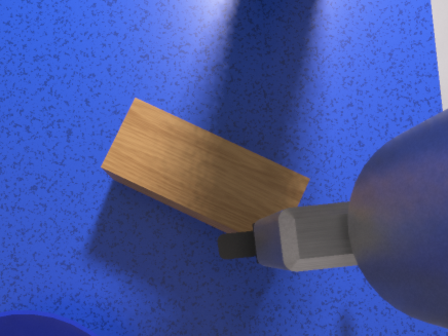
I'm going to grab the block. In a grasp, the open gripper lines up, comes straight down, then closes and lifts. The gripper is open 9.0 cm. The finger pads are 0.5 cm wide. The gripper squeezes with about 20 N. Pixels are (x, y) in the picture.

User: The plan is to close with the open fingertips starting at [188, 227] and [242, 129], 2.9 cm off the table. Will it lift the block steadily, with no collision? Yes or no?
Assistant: Yes
